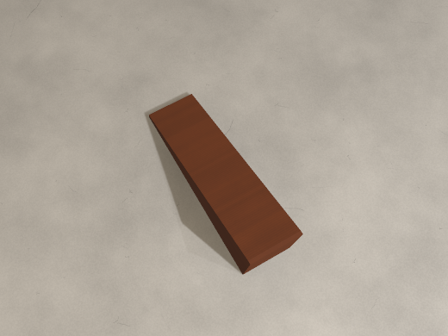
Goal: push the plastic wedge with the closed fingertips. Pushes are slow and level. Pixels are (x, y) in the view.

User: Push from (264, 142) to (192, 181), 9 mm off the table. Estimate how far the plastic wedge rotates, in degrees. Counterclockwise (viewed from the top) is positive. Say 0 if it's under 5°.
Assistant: 39

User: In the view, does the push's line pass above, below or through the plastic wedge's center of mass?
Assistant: Above it

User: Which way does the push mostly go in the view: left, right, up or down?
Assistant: left
